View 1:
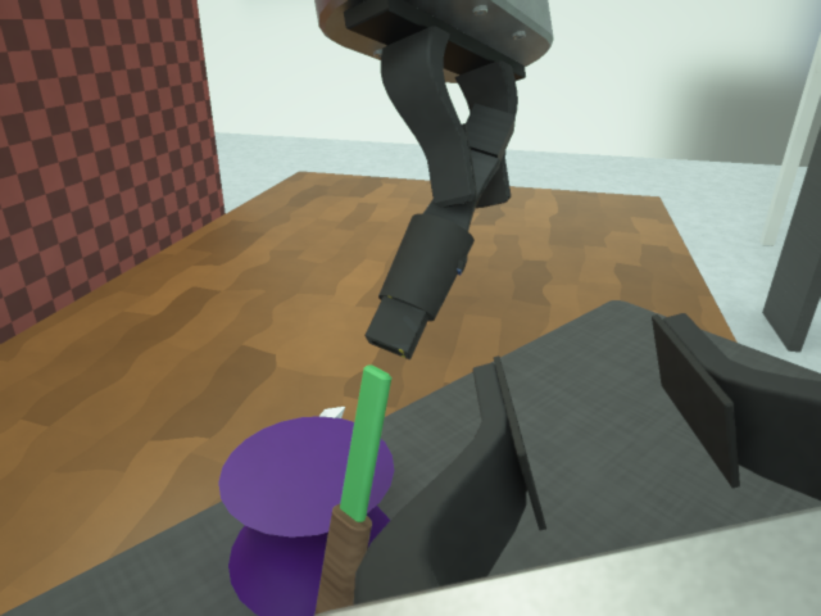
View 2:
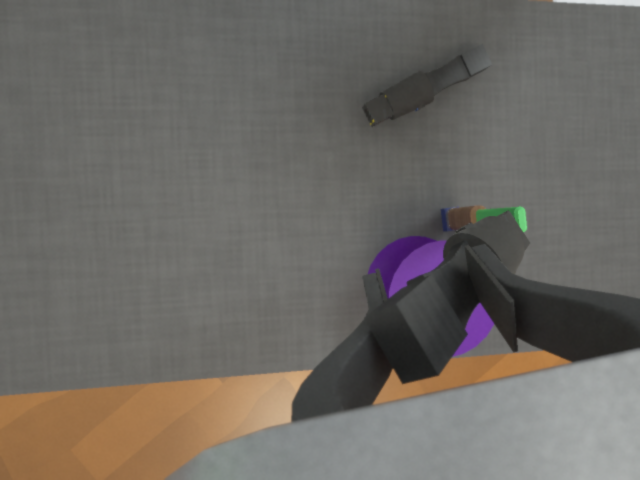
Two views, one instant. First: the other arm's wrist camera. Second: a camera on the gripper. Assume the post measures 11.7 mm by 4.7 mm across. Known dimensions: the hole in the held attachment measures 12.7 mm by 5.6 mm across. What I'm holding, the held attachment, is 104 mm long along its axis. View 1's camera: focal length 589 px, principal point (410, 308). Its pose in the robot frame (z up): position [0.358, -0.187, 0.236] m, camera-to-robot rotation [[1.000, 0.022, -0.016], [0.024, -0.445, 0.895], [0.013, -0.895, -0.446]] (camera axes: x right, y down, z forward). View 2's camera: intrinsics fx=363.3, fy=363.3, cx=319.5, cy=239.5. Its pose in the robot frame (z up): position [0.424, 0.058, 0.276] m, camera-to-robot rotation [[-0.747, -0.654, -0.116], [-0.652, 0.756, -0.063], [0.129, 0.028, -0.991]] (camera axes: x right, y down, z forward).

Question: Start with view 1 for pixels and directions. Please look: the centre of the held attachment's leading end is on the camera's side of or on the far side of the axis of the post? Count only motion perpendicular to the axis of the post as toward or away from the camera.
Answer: far side
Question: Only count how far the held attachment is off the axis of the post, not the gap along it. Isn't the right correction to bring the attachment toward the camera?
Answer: Yes
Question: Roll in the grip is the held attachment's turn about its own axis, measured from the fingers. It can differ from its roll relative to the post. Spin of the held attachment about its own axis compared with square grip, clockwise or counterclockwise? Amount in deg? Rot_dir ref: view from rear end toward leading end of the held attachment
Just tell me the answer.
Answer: 19 degrees counterclockwise
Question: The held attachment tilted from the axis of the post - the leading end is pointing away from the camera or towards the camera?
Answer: towards
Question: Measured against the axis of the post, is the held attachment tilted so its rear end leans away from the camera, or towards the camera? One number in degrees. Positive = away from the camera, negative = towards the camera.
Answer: 32
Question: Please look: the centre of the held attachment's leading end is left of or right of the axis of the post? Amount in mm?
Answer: 1.9 mm right
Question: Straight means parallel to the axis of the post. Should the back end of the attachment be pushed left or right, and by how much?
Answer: Left, 15°
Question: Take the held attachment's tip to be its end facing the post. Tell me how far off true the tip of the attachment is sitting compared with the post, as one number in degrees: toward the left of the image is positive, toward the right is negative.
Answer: 15°
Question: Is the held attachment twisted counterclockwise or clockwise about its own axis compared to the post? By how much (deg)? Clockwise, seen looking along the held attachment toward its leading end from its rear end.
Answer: 26 degrees counterclockwise
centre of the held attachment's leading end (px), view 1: (387, 348)
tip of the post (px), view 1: (378, 370)
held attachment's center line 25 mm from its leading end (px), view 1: (416, 286)
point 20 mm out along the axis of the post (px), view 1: (388, 314)
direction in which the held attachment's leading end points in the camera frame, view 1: [-0.40, 0.87, -0.28]
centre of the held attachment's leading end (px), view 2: (509, 231)
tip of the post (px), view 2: (521, 219)
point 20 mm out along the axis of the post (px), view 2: (543, 220)
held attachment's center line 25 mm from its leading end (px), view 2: (493, 247)
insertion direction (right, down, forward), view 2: [0.12, -0.06, 0.99]
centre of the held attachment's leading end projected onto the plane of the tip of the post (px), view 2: (504, 231)
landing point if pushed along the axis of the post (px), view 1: (385, 361)
